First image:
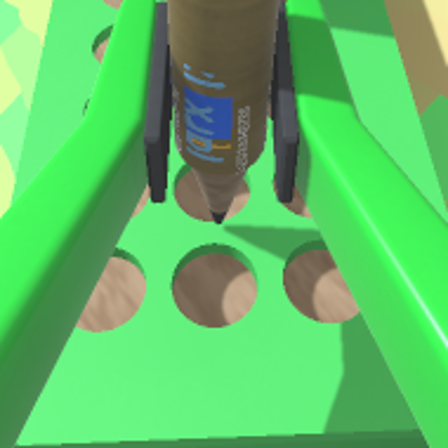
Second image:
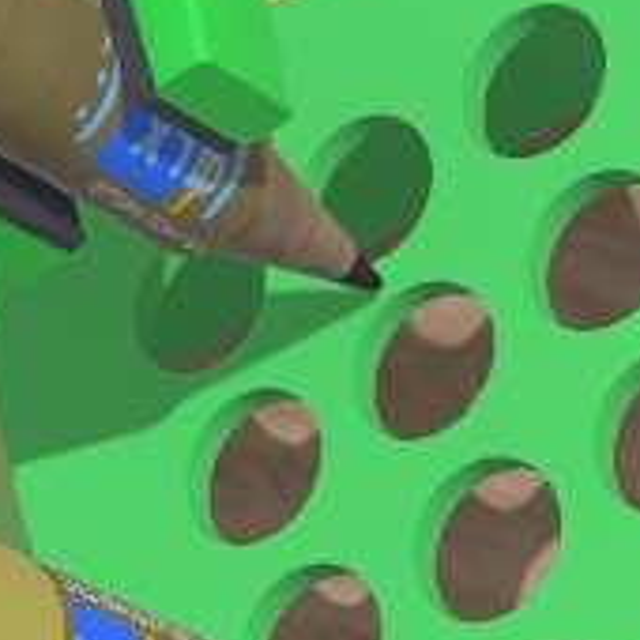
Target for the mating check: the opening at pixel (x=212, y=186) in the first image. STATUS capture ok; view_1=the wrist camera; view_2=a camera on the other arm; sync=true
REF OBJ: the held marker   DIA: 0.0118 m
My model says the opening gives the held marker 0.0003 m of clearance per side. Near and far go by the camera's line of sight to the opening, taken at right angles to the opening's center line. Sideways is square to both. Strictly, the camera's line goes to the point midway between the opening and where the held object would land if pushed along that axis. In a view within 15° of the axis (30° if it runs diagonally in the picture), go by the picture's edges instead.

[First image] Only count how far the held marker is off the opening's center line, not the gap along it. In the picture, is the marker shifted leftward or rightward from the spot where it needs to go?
It's shifted rightward.

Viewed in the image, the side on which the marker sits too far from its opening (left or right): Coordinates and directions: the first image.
Right

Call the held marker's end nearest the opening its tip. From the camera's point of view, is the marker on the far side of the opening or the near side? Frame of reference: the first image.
The near side

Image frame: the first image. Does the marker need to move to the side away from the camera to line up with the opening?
Yes

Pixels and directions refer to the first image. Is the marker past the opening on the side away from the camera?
No
